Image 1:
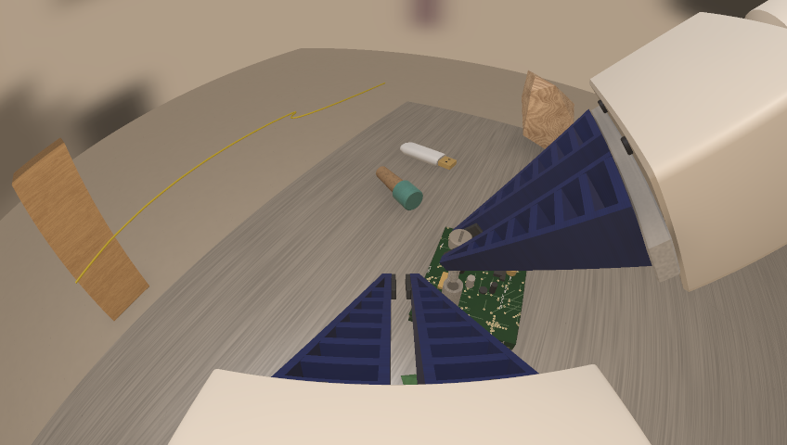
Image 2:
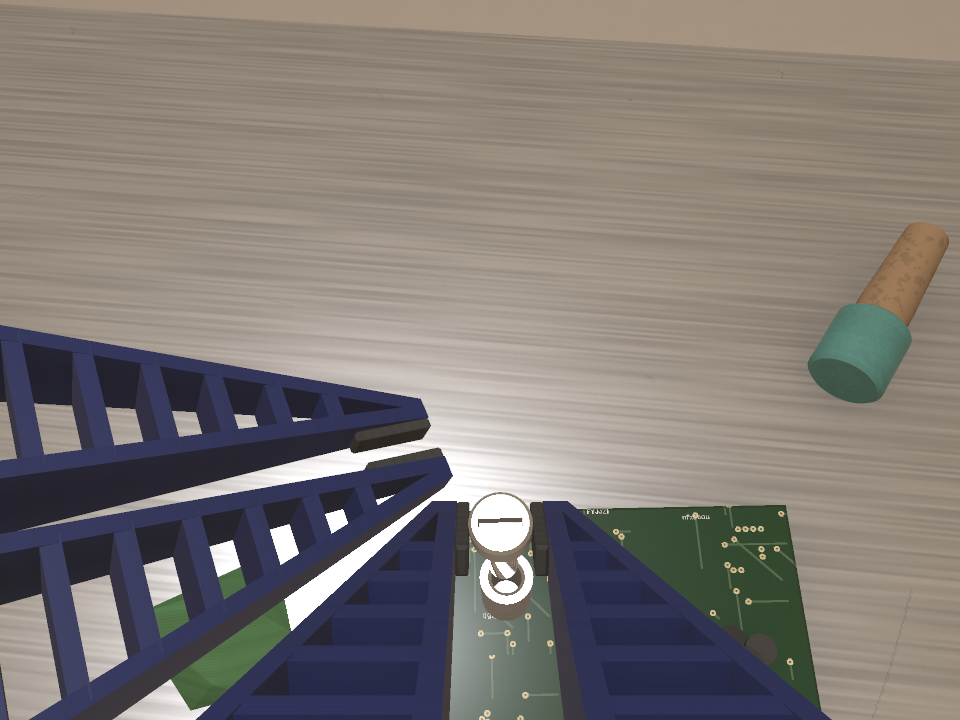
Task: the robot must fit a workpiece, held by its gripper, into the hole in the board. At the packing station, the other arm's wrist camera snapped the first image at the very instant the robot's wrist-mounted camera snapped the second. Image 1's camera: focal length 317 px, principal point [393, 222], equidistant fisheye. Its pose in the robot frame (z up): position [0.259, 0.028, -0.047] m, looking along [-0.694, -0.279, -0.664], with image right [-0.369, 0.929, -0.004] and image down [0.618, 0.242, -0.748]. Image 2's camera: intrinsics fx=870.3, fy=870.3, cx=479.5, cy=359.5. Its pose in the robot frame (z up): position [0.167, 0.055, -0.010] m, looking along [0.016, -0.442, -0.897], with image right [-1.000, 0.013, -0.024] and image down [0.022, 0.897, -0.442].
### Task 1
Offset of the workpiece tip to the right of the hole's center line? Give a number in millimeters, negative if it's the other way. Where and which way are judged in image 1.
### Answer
-0.9
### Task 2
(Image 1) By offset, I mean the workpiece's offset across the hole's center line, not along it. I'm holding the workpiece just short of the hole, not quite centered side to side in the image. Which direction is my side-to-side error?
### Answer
Leftward.
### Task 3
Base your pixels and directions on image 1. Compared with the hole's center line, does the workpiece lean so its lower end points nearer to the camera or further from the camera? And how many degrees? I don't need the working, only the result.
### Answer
Further, 1°
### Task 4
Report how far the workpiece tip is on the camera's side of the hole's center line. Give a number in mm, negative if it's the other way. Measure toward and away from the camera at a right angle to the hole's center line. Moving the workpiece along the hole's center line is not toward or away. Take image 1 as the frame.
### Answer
+0.4
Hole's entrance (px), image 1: [453, 284]
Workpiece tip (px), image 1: [452, 278]
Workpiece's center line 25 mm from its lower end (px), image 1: [460, 240]
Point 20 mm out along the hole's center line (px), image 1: [459, 256]
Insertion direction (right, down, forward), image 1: [0.00, 0.75, 0.66]
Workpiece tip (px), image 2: [503, 565]
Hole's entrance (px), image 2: [506, 577]
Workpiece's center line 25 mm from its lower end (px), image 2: [500, 526]
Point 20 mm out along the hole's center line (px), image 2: [506, 549]
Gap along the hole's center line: 5.1 mm
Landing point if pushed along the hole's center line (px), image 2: [503, 572]
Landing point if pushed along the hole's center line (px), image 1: [451, 285]
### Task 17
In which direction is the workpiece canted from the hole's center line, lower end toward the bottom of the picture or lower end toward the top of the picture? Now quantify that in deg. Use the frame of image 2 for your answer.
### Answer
0°
